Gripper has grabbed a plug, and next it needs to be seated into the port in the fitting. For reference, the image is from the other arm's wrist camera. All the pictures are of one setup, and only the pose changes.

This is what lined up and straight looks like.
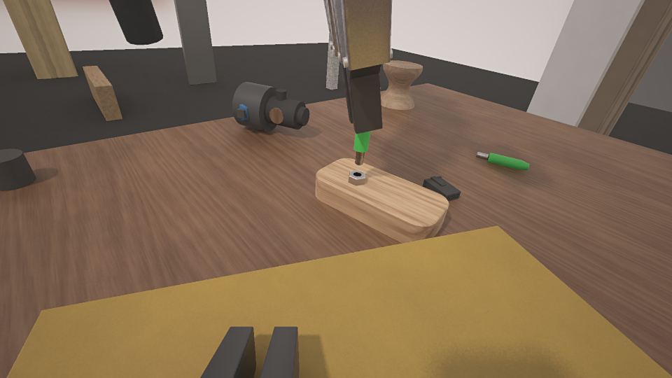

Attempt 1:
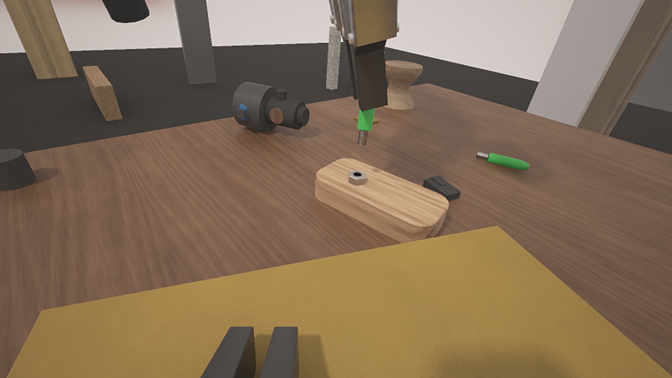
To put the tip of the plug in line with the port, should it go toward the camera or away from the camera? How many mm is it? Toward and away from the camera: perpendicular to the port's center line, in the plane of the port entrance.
toward, 1.4 mm

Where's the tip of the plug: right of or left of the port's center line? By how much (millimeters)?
right, 0.2 mm

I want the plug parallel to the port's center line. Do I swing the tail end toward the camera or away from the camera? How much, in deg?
toward, 9°

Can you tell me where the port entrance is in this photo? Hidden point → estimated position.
(357, 174)

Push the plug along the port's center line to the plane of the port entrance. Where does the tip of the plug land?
(357, 173)

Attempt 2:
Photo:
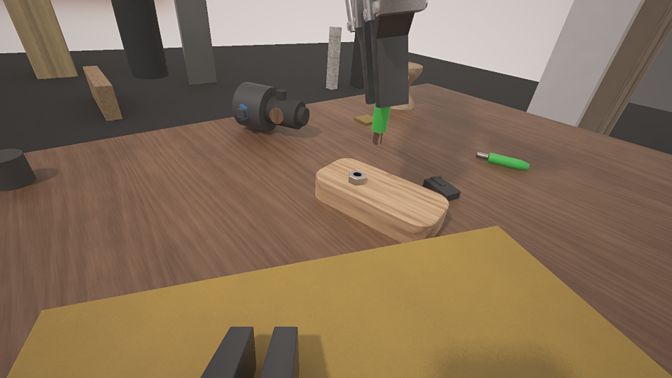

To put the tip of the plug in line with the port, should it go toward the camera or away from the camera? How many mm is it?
away, 0.9 mm

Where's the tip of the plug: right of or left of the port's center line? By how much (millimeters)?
right, 9.5 mm

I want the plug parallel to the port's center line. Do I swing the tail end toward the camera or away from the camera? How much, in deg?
away, 13°

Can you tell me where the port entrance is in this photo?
(357, 174)

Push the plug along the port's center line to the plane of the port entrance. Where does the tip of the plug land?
(371, 177)

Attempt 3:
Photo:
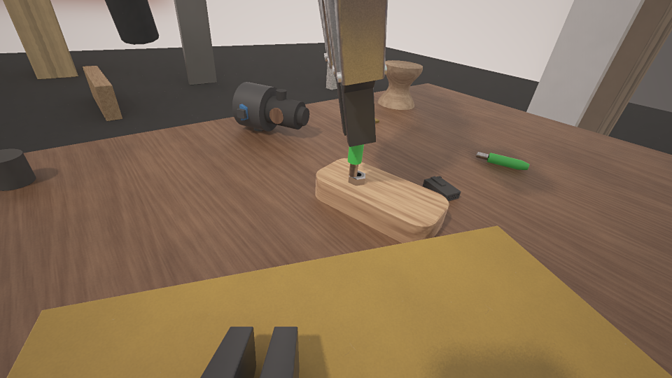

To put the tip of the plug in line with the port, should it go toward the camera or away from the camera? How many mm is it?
away, 5.7 mm

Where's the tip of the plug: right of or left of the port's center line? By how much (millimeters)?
left, 3.0 mm

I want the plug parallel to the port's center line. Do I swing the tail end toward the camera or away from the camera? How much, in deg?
0°

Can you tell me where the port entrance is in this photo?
(357, 174)

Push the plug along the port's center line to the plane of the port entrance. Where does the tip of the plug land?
(352, 178)

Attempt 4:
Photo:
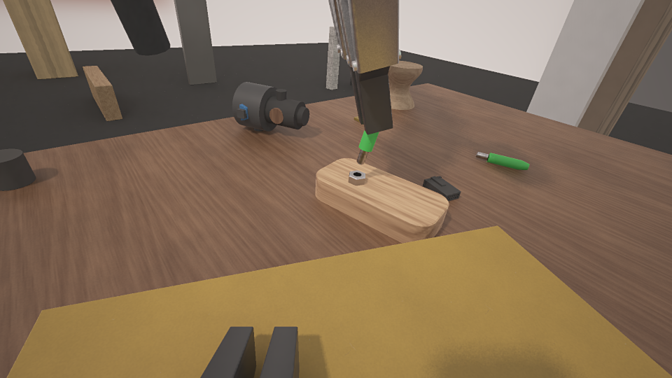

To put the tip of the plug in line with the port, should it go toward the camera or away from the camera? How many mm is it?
toward, 0.8 mm

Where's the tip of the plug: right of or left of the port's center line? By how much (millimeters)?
right, 0.7 mm

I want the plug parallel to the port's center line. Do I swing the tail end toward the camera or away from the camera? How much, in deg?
toward, 3°

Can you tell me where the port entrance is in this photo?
(357, 174)

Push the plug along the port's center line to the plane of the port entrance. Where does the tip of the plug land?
(358, 173)

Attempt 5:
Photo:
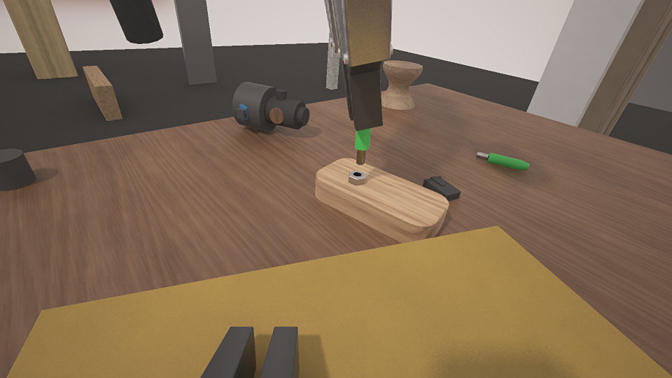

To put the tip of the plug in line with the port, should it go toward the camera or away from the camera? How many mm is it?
away, 2.9 mm

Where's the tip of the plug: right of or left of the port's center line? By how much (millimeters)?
right, 0.9 mm

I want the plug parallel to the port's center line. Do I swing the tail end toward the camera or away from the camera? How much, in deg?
toward, 7°

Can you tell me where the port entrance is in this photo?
(357, 174)

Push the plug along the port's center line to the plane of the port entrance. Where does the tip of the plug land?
(358, 176)

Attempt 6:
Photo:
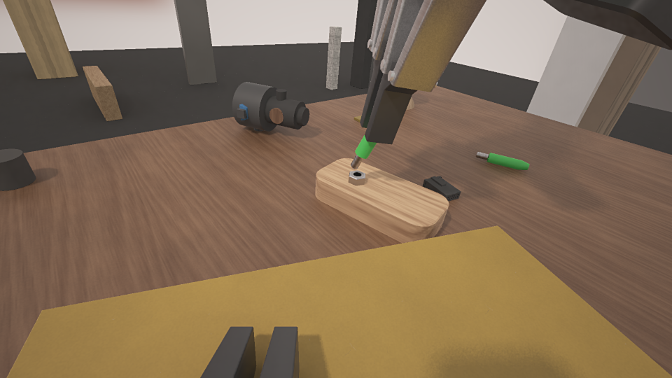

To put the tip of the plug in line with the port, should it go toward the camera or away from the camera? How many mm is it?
away, 1.7 mm

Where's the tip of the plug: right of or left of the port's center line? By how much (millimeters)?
left, 3.1 mm

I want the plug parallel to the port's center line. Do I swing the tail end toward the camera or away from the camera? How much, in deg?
away, 2°

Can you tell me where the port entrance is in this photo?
(357, 174)

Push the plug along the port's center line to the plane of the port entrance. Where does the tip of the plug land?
(352, 175)

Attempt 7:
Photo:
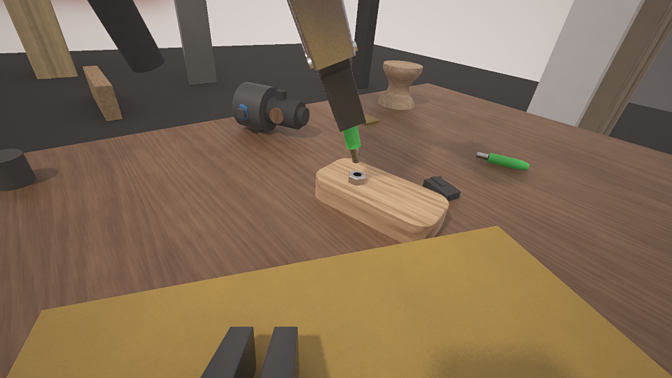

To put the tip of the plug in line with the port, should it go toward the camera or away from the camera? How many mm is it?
away, 4.7 mm

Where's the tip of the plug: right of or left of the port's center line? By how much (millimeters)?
left, 1.5 mm

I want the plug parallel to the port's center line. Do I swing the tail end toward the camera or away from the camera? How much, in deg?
toward, 1°

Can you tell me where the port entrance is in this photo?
(357, 174)

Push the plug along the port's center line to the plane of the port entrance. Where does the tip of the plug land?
(354, 177)
